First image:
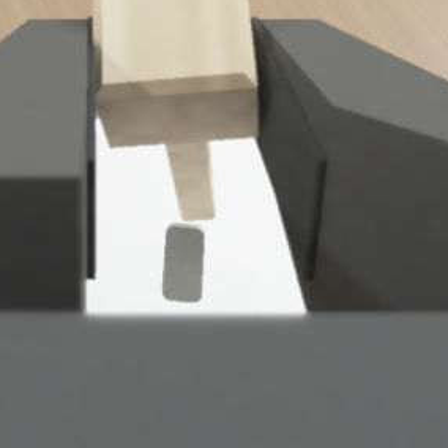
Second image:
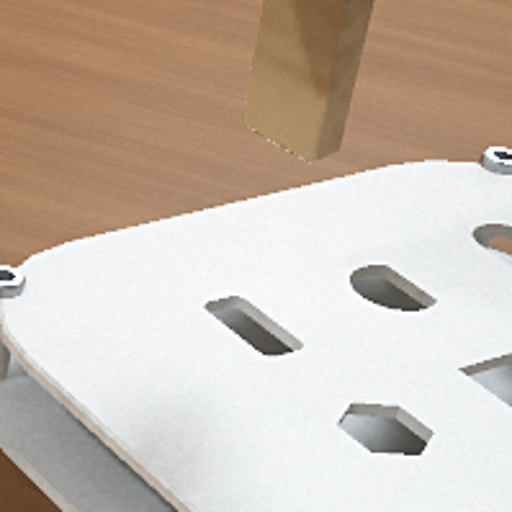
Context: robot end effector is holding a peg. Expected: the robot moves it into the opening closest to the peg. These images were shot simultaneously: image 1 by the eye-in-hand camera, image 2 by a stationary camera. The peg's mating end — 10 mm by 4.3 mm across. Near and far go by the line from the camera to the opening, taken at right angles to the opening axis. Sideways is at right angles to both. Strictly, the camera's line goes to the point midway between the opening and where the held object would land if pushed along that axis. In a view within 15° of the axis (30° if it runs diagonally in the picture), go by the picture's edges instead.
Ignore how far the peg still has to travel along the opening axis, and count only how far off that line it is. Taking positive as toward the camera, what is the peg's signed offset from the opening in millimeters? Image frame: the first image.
-3.0 mm

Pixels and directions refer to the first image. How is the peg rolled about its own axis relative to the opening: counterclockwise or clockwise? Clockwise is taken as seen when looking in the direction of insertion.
Counterclockwise

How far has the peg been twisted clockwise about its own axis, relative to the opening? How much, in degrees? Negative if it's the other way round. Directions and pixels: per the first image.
-6

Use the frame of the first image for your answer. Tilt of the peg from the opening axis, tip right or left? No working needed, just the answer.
Right

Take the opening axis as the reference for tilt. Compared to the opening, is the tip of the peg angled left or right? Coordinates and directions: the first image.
Right.
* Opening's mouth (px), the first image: [183, 261]
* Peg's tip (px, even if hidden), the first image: [196, 183]
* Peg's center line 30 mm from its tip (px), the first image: [175, 57]
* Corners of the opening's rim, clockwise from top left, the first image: [166, 221], [205, 225], [202, 304], [160, 300]
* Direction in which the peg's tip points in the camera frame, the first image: [0.16, 0.51, 0.84]
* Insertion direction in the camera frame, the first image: [0.03, 0.51, 0.86]
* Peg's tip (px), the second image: [289, 139]
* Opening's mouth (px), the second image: [252, 325]
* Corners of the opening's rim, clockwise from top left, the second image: [198, 304], [239, 293], [309, 347], [267, 358]
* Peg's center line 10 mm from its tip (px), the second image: [307, 50]
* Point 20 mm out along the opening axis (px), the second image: [306, 157]
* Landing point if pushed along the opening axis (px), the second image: [236, 311]
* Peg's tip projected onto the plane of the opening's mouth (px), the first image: [186, 241]

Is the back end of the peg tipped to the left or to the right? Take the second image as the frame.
left
